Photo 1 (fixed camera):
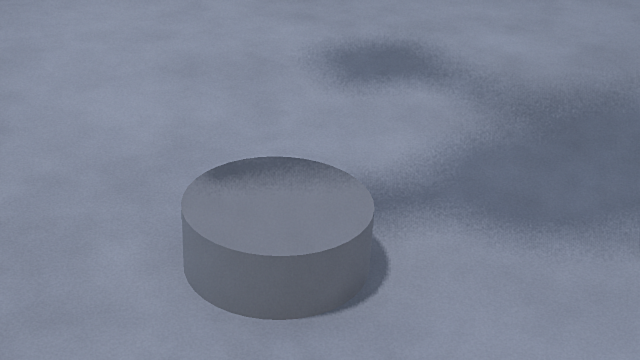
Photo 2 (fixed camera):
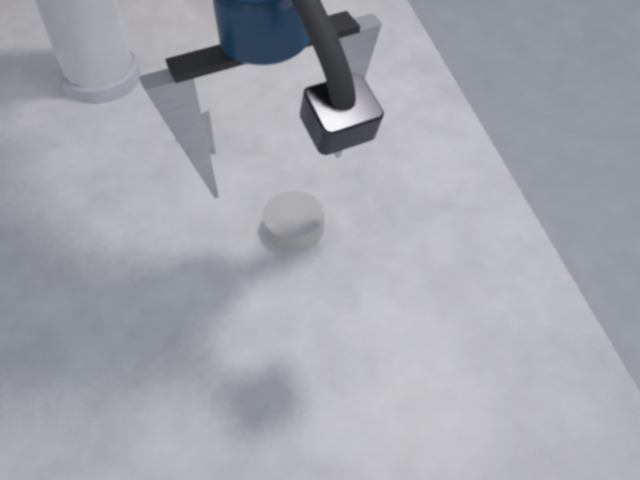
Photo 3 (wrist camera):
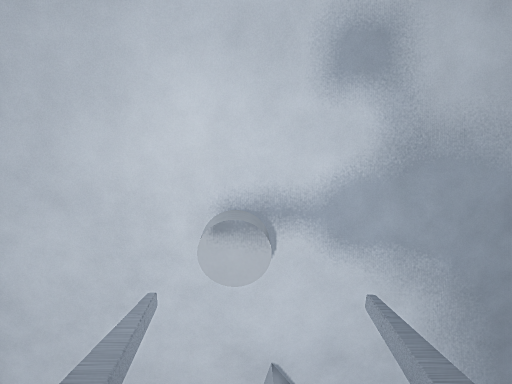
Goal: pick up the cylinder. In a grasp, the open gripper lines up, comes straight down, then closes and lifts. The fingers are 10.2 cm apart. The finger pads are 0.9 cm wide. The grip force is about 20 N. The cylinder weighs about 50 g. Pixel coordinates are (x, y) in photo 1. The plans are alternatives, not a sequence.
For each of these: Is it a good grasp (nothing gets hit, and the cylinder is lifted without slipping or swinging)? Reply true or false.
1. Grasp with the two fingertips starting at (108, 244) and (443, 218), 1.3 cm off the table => true
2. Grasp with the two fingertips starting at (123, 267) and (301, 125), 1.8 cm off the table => false
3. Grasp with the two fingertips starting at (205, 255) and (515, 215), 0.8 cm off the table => false
